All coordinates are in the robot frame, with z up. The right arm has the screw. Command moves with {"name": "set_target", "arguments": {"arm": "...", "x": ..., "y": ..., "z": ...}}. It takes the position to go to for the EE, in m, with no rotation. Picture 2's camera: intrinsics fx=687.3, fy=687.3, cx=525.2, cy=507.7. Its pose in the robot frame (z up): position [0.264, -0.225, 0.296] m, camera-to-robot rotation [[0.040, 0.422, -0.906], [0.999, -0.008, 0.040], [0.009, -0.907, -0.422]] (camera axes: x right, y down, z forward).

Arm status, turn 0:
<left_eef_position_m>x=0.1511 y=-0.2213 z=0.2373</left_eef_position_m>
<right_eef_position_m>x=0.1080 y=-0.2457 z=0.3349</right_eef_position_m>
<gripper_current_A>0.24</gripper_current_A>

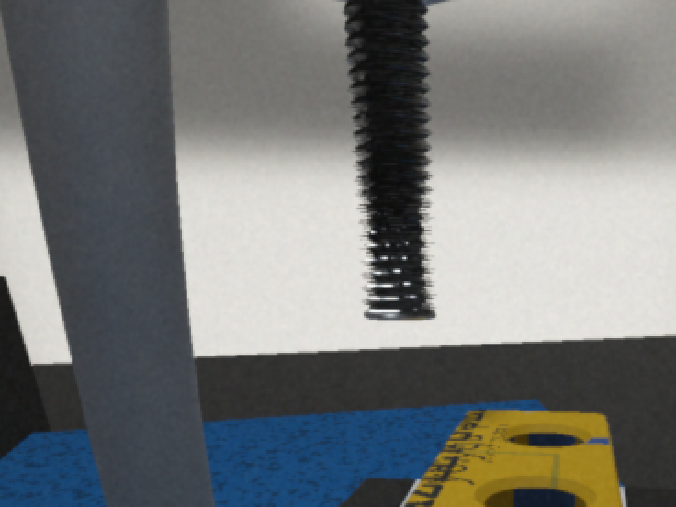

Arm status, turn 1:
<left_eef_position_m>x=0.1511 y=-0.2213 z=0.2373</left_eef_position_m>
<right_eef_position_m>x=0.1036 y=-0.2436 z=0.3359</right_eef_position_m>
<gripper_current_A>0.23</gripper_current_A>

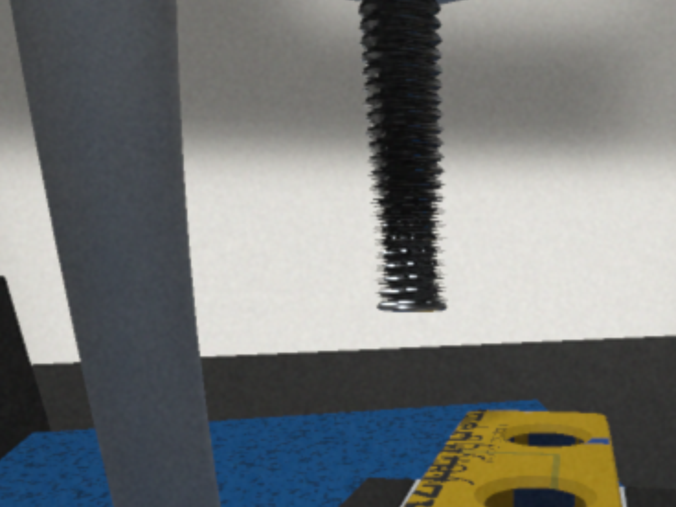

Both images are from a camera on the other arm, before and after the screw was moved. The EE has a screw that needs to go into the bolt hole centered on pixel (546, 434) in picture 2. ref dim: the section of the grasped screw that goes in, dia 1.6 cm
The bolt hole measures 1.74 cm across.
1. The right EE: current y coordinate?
-0.2436

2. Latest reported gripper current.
0.23 A

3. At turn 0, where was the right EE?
x=0.1080 y=-0.2457 z=0.3349
